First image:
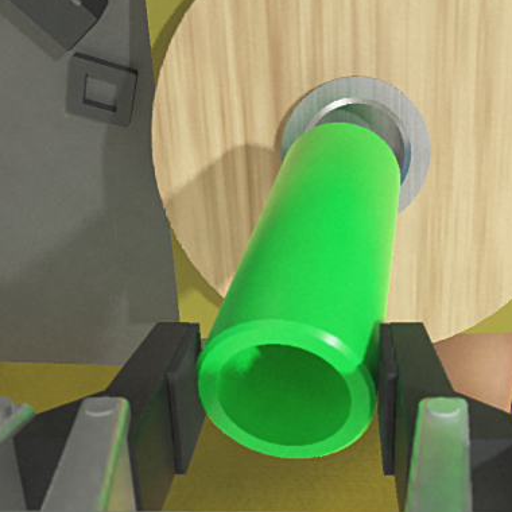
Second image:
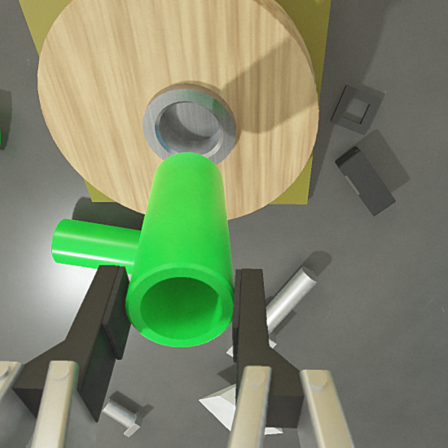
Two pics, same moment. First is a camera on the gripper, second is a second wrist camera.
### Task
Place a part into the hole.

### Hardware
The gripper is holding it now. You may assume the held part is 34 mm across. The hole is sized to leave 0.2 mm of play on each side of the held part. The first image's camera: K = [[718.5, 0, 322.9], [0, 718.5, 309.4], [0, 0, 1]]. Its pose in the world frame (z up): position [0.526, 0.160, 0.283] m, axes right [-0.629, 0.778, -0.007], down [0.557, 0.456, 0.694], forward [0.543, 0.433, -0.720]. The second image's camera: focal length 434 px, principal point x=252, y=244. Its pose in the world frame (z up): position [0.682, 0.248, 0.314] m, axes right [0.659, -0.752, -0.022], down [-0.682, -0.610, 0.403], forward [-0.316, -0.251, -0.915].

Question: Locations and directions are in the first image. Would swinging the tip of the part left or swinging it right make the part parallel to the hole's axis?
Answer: left
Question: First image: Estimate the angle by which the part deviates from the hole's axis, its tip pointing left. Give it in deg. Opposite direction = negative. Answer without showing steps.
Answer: -7
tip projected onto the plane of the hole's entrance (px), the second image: x=198, y=132
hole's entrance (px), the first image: x=355, y=155
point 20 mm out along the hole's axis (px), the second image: x=184, y=153
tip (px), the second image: x=188, y=185
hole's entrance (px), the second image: x=189, y=132
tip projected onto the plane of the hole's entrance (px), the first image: x=340, y=155
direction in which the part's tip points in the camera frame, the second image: [-0.10, -0.53, 0.84]
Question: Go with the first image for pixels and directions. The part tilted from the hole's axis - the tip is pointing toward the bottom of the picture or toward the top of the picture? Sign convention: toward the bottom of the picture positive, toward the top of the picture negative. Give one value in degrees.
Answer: -15
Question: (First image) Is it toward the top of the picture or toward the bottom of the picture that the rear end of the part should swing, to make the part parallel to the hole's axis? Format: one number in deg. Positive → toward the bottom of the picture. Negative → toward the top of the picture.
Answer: -15
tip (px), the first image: x=340, y=179
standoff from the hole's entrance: 46.2 mm
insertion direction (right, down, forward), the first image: [0.02, -0.35, 0.94]
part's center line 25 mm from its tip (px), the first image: x=329, y=221
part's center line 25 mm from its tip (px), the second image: x=187, y=209
